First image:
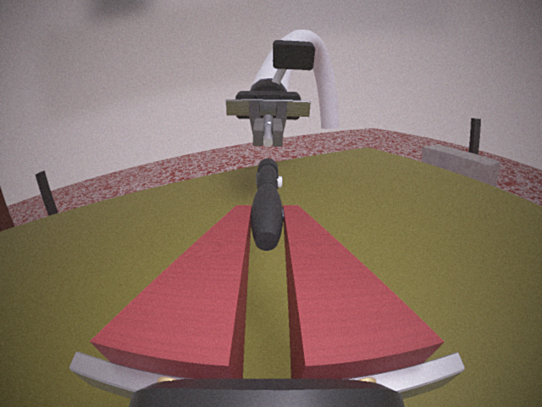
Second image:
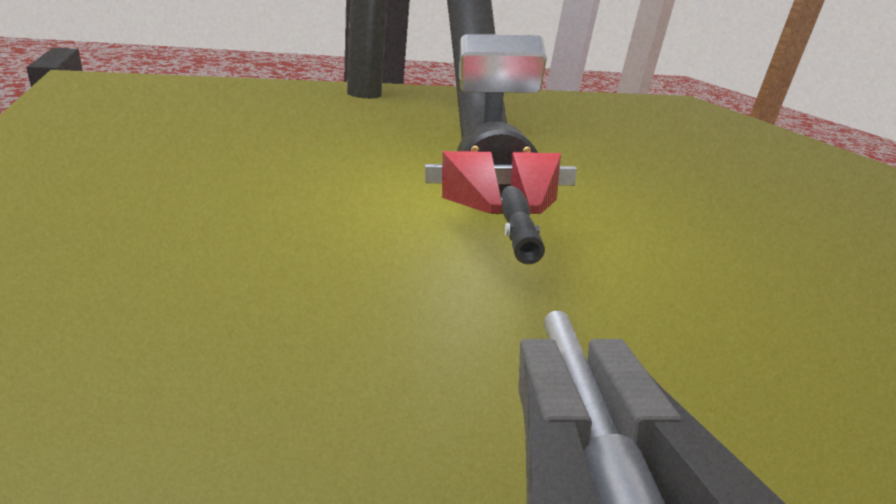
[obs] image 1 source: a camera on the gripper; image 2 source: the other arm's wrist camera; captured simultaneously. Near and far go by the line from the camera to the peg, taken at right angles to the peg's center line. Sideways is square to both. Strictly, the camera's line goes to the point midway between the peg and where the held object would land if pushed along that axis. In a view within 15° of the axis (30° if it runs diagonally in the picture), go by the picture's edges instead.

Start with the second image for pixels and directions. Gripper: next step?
It's lined up and straight, so slide it straight on.
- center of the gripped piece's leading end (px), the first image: (267, 167)
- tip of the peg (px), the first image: (267, 142)
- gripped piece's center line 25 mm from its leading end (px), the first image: (267, 182)
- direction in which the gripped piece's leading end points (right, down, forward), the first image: [0.02, -0.48, 0.88]
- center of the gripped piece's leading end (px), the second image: (529, 250)
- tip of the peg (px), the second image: (556, 322)
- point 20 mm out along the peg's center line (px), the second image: (545, 293)
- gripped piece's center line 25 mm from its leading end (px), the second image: (522, 229)
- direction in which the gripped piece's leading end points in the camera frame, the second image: [0.00, 0.40, -0.92]
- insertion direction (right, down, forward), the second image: [0.00, 0.37, -0.93]
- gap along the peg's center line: 60.4 mm
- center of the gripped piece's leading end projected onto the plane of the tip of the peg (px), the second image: (556, 322)
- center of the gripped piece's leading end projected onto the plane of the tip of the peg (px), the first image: (267, 142)
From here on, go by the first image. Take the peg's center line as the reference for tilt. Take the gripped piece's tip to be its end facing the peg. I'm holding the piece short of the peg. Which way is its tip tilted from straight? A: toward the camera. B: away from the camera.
B
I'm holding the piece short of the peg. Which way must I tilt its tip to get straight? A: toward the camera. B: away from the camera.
A
